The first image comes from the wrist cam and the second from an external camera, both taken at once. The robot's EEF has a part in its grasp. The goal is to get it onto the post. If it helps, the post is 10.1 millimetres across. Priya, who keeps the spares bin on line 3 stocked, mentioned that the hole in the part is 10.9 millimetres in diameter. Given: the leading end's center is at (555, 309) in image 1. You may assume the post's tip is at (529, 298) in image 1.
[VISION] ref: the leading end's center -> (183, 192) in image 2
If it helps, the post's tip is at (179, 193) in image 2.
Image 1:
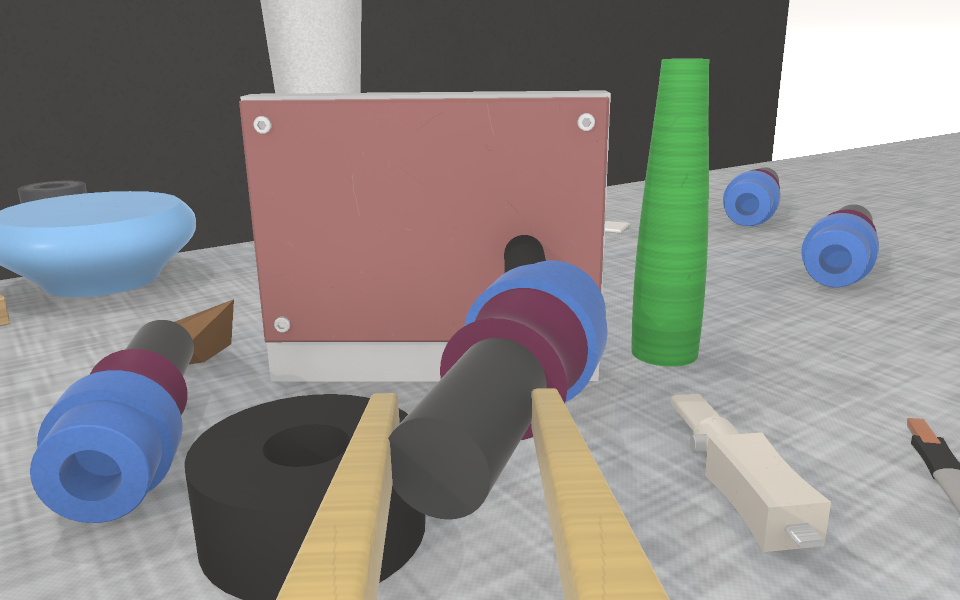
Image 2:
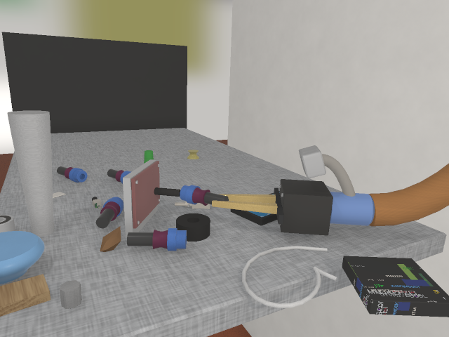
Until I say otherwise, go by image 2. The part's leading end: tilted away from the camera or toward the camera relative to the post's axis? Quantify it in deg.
16.9° away
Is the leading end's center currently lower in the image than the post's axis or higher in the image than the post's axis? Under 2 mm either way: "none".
none
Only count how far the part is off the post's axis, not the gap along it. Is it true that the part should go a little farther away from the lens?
No
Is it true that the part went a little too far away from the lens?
Yes
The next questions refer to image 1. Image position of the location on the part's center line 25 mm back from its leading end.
(521, 355)
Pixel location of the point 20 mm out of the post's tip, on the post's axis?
(533, 332)
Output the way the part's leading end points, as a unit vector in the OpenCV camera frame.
[0.33, -0.32, 0.89]
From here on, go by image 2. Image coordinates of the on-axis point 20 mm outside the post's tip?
(194, 194)
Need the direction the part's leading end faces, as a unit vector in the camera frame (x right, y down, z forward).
[-0.90, -0.15, 0.41]
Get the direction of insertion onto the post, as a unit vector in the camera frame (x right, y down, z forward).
[-0.99, -0.07, 0.12]
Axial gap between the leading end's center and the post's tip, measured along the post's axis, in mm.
4 mm
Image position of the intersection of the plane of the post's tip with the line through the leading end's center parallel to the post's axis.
(180, 192)
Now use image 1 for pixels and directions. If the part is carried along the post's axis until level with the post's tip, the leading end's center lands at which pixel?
(554, 302)
